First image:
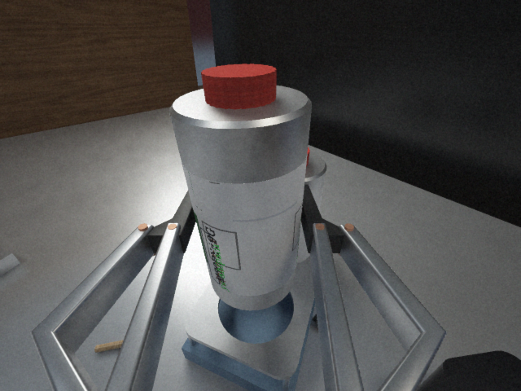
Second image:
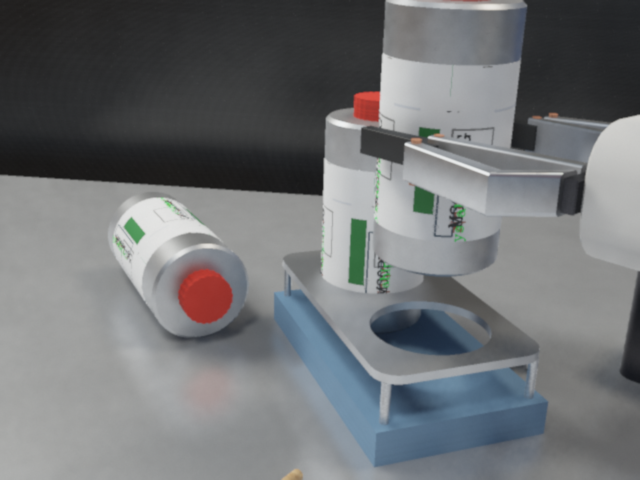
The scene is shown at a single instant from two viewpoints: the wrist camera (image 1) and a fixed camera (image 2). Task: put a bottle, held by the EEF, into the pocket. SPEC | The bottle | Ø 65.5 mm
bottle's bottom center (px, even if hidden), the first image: (253,271)
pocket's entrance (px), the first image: (256,303)
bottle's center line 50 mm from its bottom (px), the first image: (249,223)
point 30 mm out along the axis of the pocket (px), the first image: (255,282)
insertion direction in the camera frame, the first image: [0.00, 0.82, 0.57]
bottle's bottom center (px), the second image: (433,252)
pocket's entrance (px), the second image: (429,326)
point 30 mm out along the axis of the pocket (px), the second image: (434,276)
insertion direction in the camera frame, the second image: [-0.03, 0.94, 0.34]
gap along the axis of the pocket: 44 mm
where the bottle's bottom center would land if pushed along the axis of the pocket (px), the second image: (427,327)
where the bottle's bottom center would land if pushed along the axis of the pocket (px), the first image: (254,303)
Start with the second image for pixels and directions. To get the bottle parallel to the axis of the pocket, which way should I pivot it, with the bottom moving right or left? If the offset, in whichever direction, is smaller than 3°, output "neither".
neither
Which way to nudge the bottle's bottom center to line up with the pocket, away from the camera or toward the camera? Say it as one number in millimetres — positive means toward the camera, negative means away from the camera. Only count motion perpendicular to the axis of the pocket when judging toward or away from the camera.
-1
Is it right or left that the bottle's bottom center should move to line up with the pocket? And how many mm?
right, 1 mm
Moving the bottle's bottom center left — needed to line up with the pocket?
no
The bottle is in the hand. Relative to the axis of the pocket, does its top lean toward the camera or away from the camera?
toward
